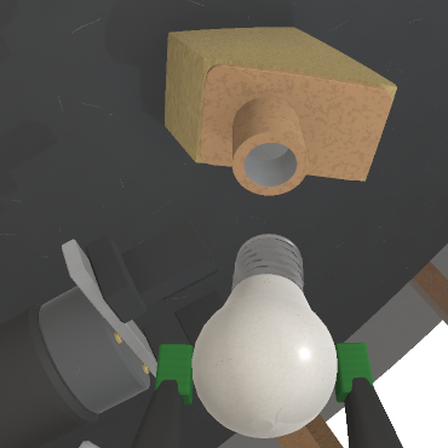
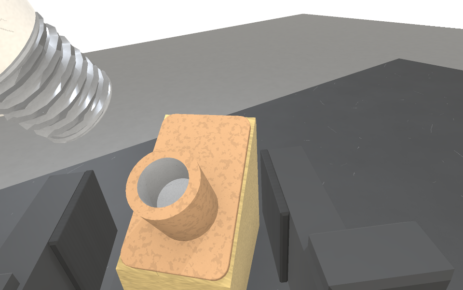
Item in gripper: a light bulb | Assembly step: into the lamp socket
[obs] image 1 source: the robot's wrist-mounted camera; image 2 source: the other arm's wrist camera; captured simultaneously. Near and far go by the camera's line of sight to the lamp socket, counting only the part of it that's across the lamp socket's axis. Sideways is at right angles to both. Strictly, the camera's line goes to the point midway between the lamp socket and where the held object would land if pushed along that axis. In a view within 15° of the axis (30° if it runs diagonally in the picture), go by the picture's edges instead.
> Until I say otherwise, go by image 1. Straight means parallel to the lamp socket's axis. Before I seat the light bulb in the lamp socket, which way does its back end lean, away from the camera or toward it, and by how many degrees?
Toward the camera, by 10.8 degrees.
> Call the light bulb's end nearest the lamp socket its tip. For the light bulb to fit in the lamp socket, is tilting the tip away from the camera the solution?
No
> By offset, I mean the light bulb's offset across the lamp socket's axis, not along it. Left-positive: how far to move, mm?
-4.6 mm
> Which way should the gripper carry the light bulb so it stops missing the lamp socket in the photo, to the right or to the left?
It should carry it to the right.
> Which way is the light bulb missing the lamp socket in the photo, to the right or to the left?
It's missing it to the left.
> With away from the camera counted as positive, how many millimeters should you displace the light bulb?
0.8 mm
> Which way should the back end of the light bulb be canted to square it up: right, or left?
It should be canted right.
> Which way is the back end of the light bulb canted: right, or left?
It's canted left.
